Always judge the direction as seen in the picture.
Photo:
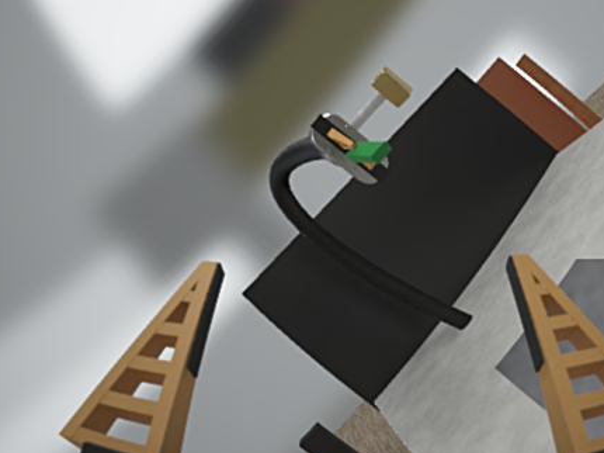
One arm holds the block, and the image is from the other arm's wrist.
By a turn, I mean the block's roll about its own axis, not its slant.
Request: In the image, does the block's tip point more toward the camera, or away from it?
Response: toward
